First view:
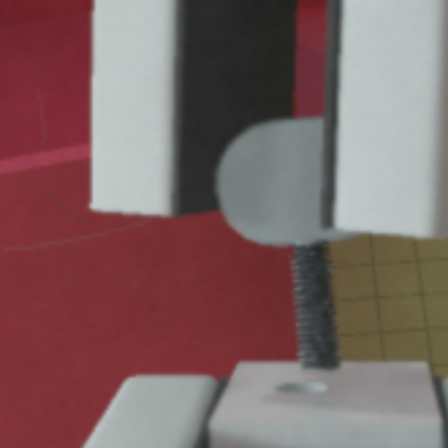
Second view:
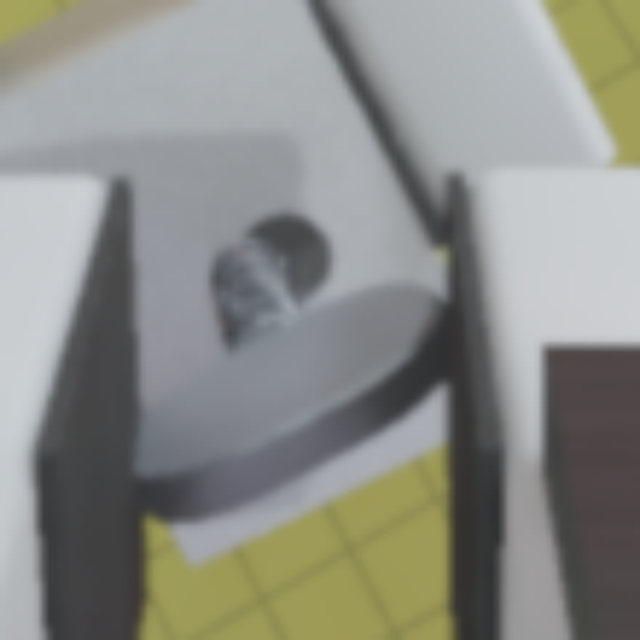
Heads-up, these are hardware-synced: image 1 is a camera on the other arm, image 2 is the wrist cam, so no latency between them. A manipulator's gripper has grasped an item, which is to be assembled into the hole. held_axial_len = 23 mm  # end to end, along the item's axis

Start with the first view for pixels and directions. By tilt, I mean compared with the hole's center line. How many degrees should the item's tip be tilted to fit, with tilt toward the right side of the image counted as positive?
-4°
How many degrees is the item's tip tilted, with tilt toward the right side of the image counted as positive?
4°
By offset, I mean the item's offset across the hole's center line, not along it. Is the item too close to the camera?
Yes.
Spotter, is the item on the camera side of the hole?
Yes
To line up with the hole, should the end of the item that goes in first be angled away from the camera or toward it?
away
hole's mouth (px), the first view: (300, 387)
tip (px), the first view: (320, 370)
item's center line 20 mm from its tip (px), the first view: (302, 148)
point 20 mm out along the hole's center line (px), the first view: (298, 166)
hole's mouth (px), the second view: (285, 259)
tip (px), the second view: (246, 276)
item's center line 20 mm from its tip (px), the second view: (295, 423)
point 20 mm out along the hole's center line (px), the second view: (297, 399)
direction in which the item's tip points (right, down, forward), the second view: [-0.14, -0.36, 0.92]
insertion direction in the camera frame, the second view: [-0.05, -0.35, 0.94]
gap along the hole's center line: 1.7 mm
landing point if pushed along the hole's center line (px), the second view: (246, 265)
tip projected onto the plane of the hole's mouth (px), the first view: (320, 388)
